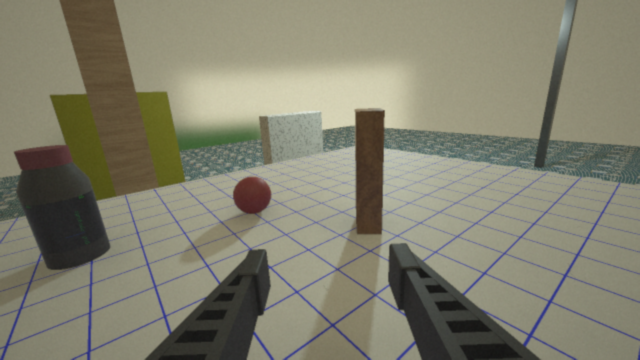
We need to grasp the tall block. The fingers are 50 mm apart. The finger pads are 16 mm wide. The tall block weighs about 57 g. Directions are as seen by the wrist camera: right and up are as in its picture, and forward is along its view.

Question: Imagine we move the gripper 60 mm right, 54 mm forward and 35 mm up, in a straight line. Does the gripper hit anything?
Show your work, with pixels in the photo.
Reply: Path of the gripper's tip: [328, 265] to [423, 182]
Height above the table: 55 mm to 68 mm
Nothing is in the way.
Answer: No

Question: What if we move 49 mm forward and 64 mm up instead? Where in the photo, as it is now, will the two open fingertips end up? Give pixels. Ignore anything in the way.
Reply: [284, 134] and [367, 130]

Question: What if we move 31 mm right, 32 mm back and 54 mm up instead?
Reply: [350, 124] and [516, 116]
